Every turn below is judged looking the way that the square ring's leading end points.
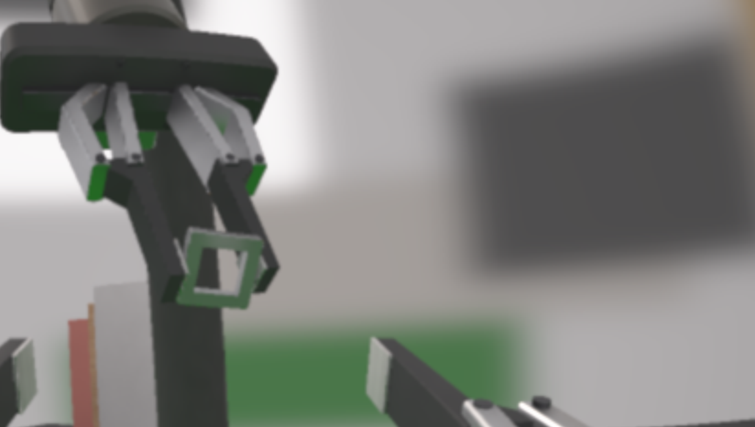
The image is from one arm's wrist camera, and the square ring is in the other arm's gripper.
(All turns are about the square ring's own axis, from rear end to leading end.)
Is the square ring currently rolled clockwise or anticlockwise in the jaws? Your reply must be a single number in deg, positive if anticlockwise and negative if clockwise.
7
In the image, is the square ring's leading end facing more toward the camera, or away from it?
Toward
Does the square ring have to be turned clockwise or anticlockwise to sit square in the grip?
Clockwise
